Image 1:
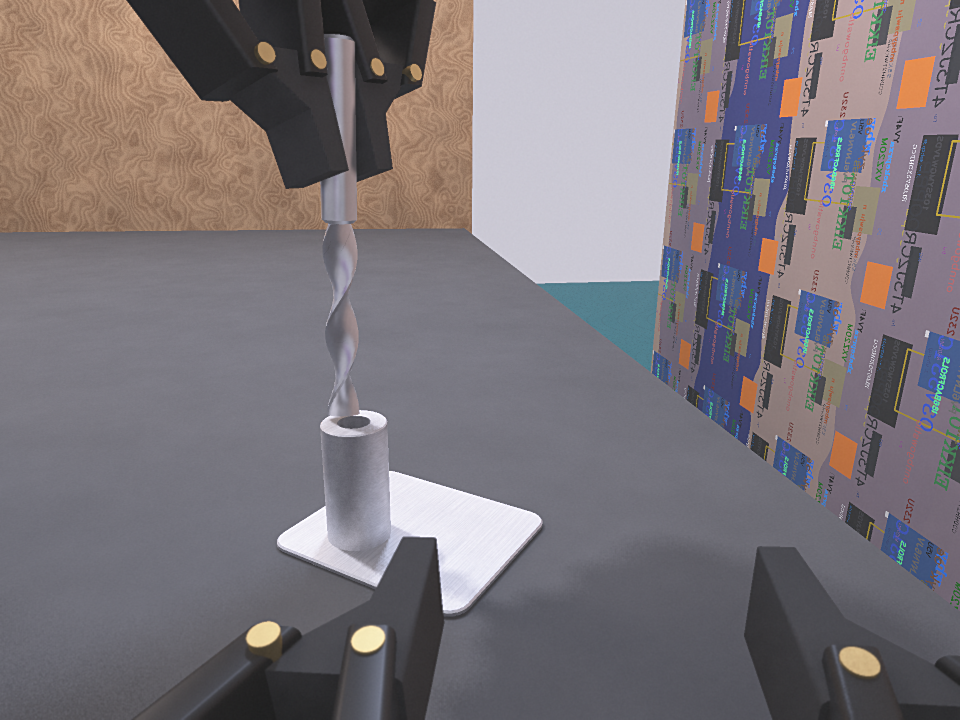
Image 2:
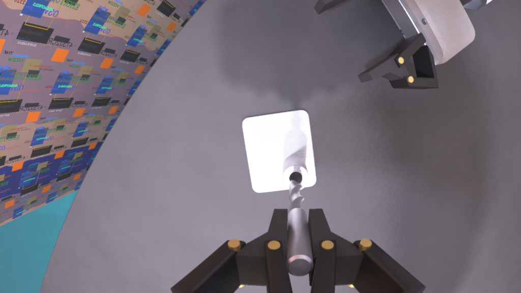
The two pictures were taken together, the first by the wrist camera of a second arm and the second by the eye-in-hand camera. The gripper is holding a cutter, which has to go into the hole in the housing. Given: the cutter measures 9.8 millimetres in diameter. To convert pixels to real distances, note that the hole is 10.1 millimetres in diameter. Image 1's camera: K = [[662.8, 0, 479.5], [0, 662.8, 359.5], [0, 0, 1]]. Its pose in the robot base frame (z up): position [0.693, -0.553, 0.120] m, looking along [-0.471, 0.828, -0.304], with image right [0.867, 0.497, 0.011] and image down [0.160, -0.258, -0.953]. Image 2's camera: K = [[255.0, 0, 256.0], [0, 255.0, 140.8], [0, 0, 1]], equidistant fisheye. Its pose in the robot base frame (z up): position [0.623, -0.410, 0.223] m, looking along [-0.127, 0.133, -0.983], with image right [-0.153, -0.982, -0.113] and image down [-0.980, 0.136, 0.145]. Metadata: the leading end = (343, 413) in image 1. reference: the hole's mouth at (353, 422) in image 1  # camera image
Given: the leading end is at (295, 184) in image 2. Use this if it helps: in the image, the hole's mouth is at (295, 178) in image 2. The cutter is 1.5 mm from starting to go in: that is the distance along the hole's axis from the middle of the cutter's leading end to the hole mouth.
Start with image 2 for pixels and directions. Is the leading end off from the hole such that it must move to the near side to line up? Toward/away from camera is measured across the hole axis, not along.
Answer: Yes

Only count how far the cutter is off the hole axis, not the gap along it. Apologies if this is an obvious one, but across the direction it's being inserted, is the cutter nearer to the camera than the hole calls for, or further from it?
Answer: further

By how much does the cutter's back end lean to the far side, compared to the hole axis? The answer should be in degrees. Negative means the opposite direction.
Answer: -1.7

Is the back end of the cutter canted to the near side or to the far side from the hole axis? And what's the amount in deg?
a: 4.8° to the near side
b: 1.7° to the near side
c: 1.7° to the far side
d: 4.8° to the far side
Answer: b
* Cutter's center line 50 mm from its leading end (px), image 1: (340, 250)
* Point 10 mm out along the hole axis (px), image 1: (352, 391)
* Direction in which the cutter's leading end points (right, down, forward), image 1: [-0.04, 0.95, 0.31]
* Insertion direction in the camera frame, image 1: [-0.01, 0.95, 0.30]
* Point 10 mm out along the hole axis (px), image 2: (296, 182)
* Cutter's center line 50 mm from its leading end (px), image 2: (297, 210)
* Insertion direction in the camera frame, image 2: [0.11, -0.15, 0.98]
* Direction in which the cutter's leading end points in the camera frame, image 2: [0.13, -0.12, 0.98]
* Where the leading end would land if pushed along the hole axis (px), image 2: (295, 184)
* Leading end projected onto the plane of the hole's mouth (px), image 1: (343, 418)

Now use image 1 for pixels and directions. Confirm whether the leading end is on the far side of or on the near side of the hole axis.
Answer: Far side

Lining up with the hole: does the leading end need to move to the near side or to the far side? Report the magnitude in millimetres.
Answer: Near side, 3.6 mm
